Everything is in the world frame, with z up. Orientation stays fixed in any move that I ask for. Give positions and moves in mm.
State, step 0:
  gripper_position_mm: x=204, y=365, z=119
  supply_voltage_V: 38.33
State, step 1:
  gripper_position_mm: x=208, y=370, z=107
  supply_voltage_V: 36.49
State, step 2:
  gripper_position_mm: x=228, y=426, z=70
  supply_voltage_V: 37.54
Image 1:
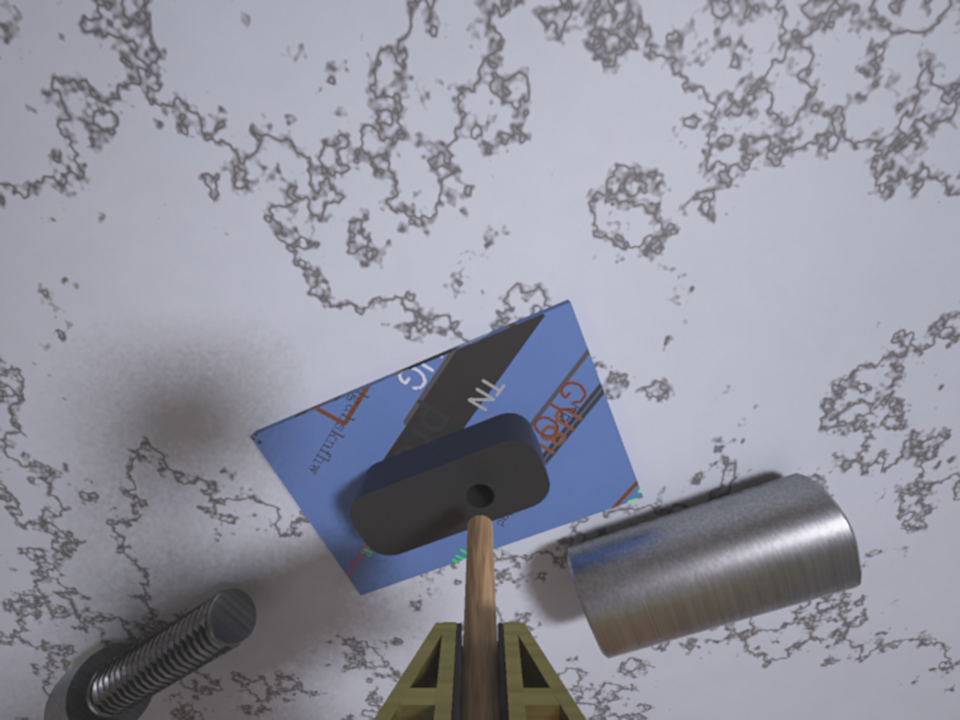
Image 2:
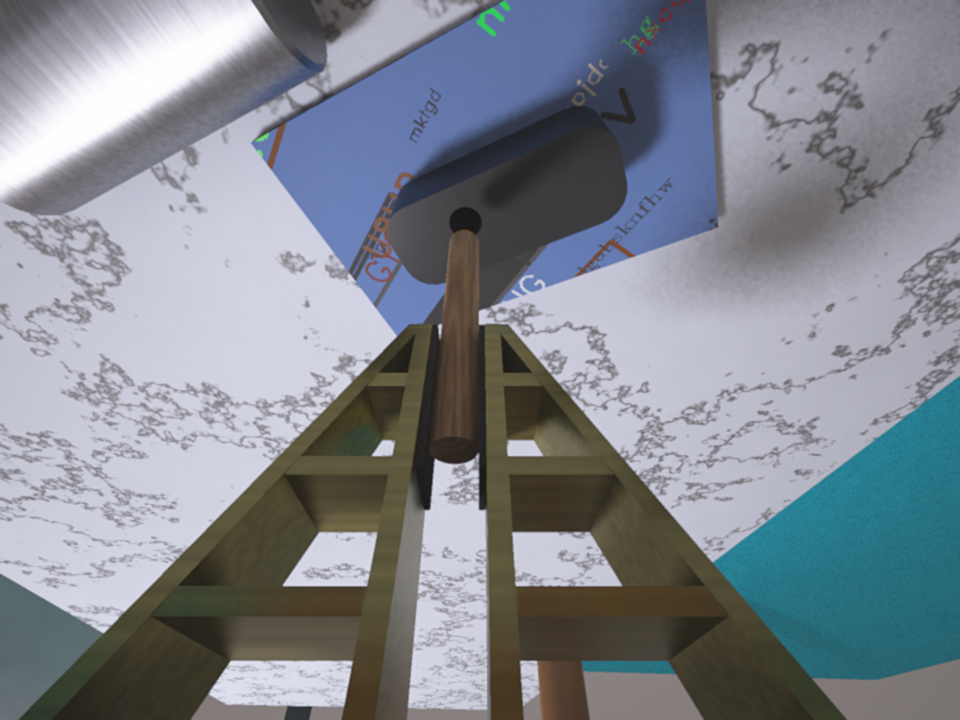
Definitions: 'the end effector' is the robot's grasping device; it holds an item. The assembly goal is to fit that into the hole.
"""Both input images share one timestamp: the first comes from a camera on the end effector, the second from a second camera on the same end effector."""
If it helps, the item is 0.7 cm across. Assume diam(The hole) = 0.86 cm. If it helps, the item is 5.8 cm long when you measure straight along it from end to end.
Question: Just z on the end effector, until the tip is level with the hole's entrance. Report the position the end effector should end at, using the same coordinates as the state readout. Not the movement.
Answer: x=228, y=426, z=58
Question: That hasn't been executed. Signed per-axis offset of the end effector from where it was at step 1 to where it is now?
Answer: x=20, y=56, z=-37
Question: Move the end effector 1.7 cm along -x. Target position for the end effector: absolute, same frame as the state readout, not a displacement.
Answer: x=211, y=426, z=70
